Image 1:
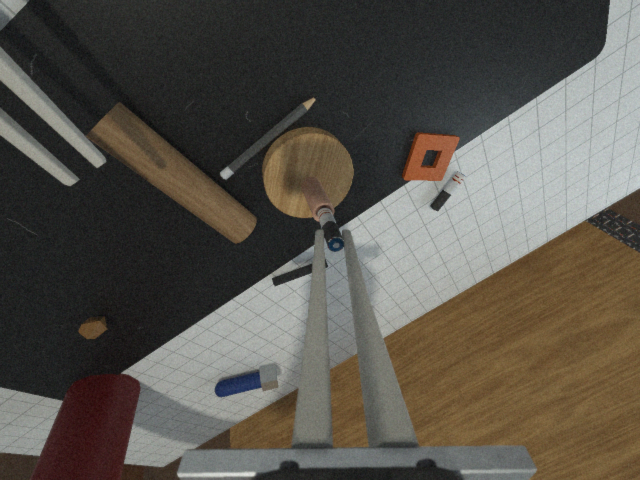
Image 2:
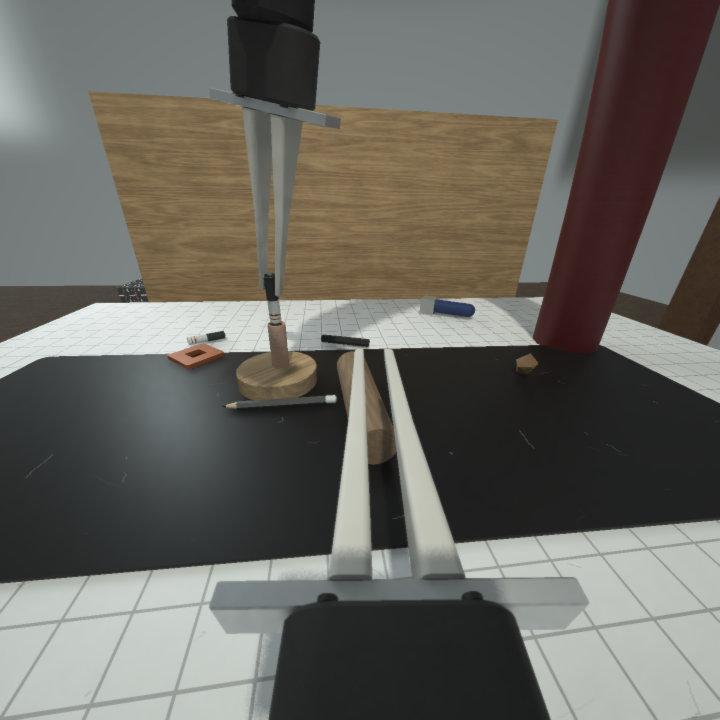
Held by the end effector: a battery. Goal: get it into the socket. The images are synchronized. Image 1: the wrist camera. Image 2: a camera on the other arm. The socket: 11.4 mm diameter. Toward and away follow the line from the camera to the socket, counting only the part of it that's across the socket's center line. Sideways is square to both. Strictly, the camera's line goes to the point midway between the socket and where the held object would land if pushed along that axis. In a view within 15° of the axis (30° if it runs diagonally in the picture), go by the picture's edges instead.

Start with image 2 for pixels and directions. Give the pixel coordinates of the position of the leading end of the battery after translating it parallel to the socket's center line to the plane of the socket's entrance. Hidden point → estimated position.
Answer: (276, 323)

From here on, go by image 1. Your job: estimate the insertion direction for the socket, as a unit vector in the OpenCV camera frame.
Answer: [-0.24, -0.60, 0.76]

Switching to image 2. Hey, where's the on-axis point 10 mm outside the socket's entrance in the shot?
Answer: (275, 313)

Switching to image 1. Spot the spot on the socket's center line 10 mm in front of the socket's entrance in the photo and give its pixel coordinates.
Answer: (327, 220)

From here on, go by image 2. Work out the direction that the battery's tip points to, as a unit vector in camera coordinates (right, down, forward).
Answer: [-0.04, 0.81, 0.59]

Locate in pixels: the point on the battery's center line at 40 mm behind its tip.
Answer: (270, 279)

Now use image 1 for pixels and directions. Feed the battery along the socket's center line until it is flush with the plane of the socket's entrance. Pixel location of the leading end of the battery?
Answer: (323, 212)

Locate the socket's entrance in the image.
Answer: (323, 212)

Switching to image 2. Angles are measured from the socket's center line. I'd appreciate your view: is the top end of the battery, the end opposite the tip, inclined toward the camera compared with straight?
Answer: Yes

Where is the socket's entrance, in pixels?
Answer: (276, 323)

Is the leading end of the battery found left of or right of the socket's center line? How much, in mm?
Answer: Left, 0.2 mm

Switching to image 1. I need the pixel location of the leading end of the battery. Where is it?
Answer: (324, 214)

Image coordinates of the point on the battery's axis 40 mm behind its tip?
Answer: (334, 241)

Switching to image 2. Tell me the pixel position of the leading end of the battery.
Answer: (275, 320)
